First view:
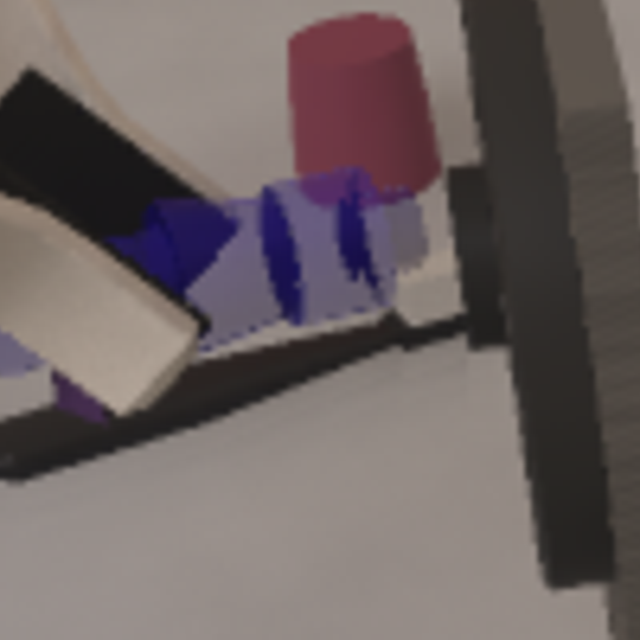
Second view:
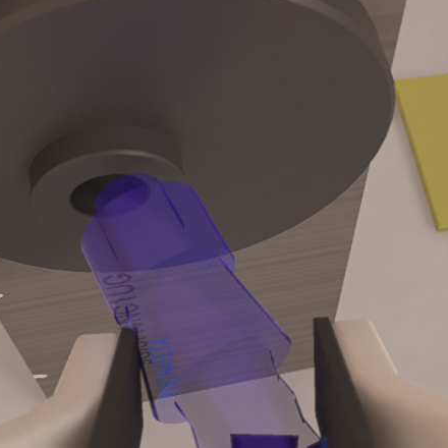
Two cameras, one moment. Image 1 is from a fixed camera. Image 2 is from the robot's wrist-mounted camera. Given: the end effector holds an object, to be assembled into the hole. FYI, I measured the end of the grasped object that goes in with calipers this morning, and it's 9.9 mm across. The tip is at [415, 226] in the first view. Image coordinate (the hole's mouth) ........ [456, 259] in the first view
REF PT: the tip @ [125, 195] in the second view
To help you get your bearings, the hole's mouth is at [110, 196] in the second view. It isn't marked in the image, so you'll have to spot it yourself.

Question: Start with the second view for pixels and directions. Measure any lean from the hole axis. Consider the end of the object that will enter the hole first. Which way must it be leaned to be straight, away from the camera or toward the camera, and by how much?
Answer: Toward the camera, 4°
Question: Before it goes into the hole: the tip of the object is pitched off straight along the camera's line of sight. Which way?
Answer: Away from the lens
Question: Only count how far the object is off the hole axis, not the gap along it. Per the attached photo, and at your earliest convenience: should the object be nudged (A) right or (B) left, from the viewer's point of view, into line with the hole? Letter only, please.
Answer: B
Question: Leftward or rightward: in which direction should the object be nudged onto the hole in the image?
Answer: Leftward
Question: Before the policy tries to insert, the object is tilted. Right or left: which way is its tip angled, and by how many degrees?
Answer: Left, 16 degrees
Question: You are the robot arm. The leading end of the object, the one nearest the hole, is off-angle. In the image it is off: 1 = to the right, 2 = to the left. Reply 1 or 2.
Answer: 2
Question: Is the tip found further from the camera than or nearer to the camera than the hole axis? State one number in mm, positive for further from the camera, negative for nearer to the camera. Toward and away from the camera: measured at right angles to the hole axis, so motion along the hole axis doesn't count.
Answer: -7
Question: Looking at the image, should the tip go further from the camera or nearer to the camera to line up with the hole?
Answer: further
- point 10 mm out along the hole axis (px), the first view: [373, 272]
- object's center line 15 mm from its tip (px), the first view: [293, 253]
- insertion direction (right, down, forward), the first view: [0.99, -0.14, 0.07]
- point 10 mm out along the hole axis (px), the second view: [118, 256]
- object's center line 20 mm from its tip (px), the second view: [187, 311]
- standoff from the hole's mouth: 4 mm
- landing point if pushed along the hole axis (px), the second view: [122, 170]
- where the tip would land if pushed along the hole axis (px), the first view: [450, 221]
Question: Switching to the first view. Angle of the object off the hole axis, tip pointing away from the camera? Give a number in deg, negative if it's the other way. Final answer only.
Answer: +16
